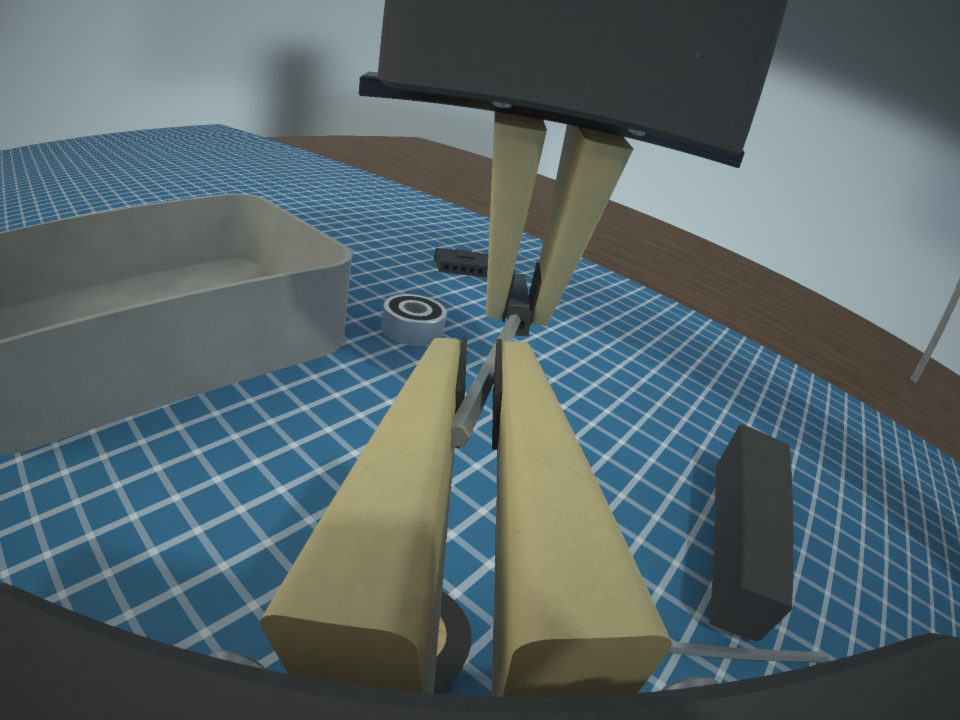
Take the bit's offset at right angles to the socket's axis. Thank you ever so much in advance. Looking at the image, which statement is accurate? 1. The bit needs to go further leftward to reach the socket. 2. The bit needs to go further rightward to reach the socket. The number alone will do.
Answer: 2

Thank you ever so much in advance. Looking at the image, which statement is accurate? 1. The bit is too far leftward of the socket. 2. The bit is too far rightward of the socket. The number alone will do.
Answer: 1

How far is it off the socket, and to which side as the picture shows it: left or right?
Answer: 1.3 mm to the left

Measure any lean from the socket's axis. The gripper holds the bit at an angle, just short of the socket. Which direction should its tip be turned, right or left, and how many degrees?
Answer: Left, 6.3 degrees

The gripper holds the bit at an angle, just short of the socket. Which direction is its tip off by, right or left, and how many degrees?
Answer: Right, 6.3 degrees

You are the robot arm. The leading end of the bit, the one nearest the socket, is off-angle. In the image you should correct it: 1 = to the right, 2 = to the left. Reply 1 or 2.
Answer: 2

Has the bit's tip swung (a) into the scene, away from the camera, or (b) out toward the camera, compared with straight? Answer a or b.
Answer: a

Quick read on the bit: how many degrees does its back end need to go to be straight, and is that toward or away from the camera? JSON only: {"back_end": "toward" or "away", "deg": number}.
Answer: {"back_end": "away", "deg": 15.9}

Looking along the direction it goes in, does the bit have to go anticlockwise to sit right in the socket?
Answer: Yes

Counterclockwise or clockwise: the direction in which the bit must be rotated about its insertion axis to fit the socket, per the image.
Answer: counterclockwise

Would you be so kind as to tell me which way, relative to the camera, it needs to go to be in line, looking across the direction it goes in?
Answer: Away from the camera

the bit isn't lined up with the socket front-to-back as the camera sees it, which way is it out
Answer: forward, toward the camera

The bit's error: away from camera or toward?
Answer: Toward the camera.
